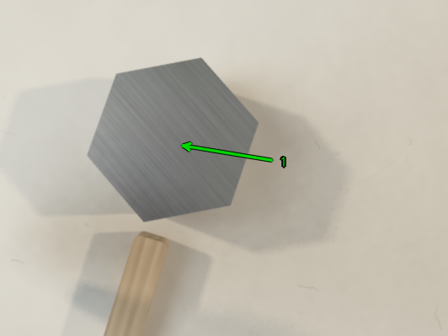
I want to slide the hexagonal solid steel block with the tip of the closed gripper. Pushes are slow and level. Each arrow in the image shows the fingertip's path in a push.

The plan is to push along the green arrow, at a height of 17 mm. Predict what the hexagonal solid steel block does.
It slides along with almost no turn.
